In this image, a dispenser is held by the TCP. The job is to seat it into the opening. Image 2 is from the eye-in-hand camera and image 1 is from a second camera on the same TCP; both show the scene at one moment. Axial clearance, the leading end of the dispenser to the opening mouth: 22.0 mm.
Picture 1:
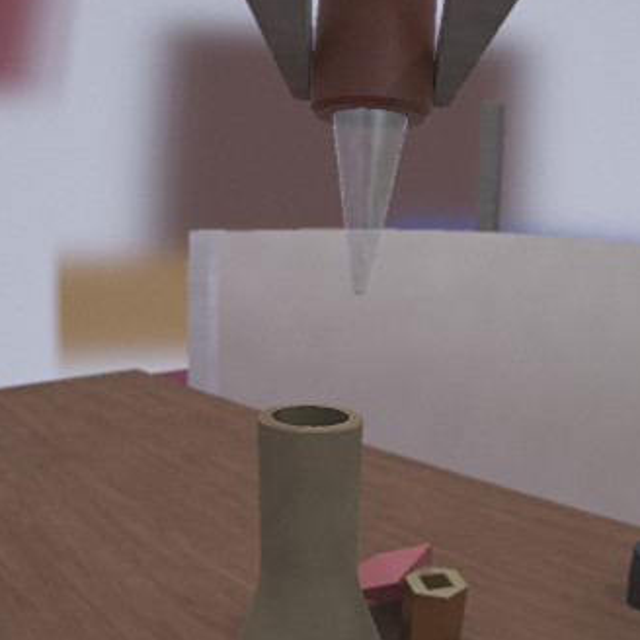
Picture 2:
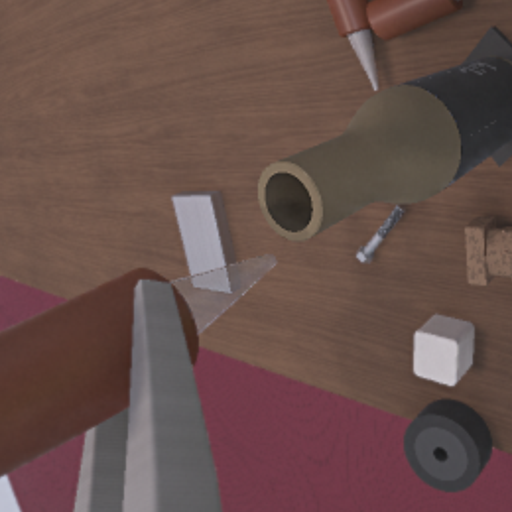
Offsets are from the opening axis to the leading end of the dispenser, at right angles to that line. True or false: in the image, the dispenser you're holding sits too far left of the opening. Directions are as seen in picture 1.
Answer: False
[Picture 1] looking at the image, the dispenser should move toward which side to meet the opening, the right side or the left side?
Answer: the left side
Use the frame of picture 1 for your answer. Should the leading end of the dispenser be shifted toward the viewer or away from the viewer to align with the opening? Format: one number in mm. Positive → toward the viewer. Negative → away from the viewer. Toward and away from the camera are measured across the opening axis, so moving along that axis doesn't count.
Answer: -11.4
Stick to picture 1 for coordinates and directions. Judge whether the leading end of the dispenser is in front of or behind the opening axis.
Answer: In front
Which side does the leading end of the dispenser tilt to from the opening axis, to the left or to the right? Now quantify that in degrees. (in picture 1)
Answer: 0°
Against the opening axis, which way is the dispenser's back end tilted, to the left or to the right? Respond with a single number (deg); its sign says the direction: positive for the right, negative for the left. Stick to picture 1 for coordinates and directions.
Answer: 0
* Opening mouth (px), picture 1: (310, 415)
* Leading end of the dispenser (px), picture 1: (360, 293)
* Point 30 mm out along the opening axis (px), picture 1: (316, 238)
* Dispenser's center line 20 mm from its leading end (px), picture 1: (367, 158)
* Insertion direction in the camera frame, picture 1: [-0.05, 0.97, 0.22]
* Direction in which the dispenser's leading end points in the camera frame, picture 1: [-0.05, 0.97, 0.22]
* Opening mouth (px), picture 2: (287, 202)
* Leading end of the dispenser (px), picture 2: (271, 259)
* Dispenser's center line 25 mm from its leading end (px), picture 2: (169, 316)
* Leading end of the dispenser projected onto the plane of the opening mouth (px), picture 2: (338, 221)
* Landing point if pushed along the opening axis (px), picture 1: (353, 436)
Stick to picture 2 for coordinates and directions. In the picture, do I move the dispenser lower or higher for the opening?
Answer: Move it higher in the picture.
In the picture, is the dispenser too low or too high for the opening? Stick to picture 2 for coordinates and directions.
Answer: It's too low in the picture.
